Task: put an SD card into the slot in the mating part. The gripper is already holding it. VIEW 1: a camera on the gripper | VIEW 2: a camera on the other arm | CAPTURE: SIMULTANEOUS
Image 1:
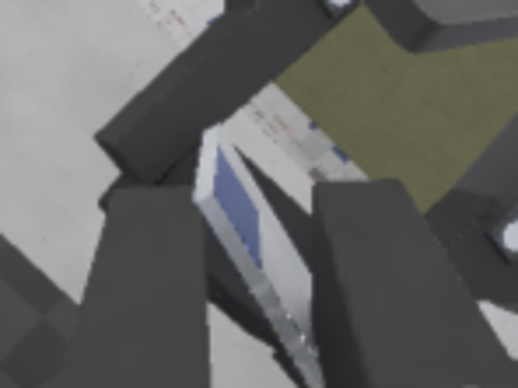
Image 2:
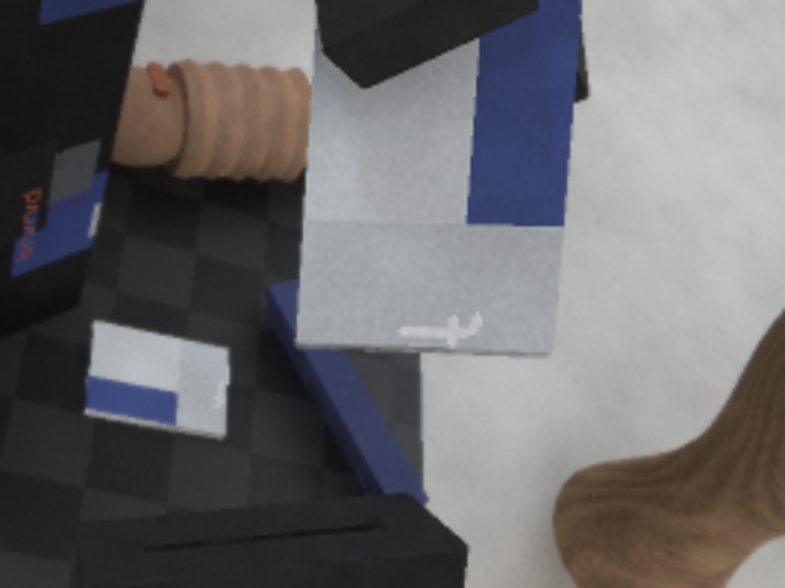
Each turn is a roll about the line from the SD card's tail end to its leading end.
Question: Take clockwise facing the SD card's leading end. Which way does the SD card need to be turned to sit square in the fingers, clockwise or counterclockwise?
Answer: counterclockwise
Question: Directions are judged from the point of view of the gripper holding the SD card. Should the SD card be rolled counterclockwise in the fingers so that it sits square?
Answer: no
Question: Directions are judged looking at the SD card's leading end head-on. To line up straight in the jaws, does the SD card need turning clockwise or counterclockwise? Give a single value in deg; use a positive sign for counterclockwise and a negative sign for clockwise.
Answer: 29
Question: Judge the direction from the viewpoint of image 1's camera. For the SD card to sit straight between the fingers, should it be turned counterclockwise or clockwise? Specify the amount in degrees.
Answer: clockwise, 29°
